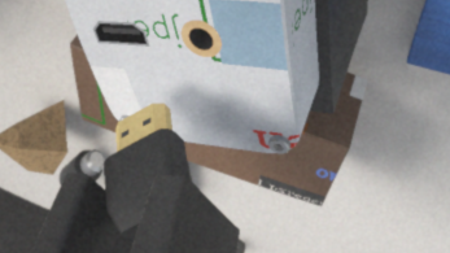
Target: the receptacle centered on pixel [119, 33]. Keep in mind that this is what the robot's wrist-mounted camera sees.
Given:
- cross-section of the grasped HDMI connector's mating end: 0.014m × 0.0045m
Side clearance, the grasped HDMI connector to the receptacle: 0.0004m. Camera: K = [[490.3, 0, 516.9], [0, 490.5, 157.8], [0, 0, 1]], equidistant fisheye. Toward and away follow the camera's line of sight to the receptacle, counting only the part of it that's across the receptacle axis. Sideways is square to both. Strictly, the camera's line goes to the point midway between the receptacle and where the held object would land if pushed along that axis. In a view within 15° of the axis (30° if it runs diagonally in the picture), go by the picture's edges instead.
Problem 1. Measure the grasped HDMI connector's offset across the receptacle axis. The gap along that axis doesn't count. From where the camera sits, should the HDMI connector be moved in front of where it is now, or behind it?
in front
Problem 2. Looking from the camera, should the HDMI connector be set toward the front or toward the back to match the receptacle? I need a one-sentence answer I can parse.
It should be set toward the front.
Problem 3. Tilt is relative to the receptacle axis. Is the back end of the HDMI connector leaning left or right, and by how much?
Right, 27°
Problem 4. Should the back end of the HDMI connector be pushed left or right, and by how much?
Left, 27°
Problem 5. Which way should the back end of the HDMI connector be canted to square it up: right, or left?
It should be canted left.
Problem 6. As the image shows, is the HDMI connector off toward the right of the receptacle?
Yes
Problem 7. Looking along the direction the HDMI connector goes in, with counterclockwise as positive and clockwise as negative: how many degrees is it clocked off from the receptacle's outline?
13°
